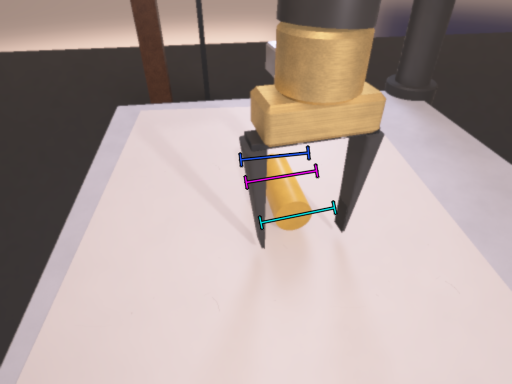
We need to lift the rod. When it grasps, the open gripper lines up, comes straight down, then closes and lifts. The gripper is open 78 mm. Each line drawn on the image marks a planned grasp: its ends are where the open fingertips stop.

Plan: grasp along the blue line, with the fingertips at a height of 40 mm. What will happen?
The fingers miss it, and close on air.
